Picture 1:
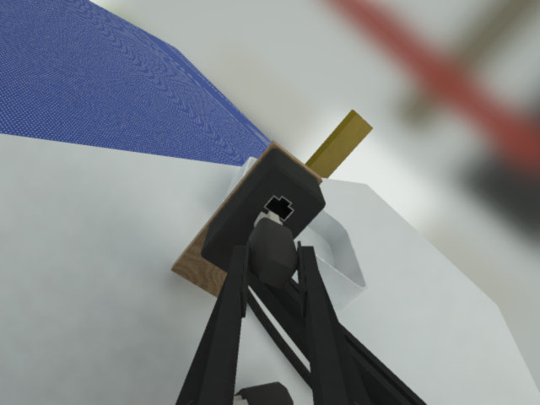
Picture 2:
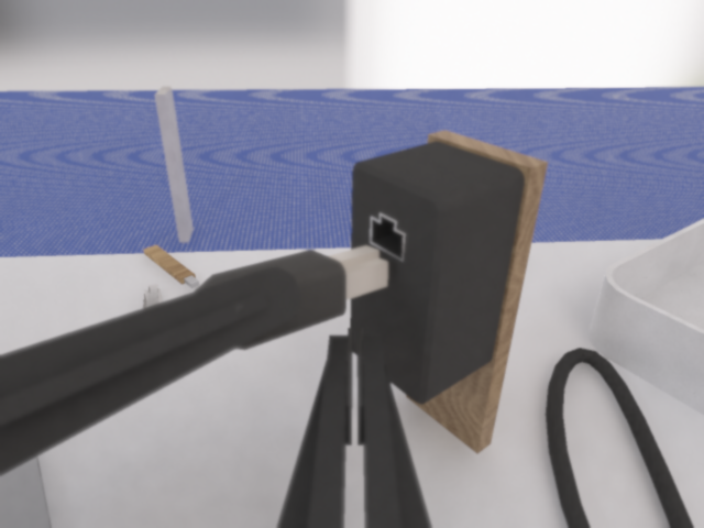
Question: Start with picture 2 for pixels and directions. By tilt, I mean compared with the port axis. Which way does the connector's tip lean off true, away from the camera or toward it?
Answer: Away
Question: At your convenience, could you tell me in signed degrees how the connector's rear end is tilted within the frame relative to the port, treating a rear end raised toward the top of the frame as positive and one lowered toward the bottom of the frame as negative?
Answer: +4°
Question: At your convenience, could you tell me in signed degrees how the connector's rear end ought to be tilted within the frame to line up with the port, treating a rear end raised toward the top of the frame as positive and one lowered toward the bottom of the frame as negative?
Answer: -4°
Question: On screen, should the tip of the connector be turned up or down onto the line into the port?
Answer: up
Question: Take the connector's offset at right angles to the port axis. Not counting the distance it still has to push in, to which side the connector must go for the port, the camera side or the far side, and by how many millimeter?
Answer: To the camera side, 5 mm.
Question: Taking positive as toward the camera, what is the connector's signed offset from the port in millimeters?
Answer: -5 mm
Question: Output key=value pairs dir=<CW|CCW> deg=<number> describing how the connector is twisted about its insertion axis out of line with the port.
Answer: dir=CCW deg=8
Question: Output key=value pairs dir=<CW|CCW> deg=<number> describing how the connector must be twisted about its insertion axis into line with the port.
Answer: dir=CW deg=8
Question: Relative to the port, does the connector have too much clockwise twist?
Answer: No.
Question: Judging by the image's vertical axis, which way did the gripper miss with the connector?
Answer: Down
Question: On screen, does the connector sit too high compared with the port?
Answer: No
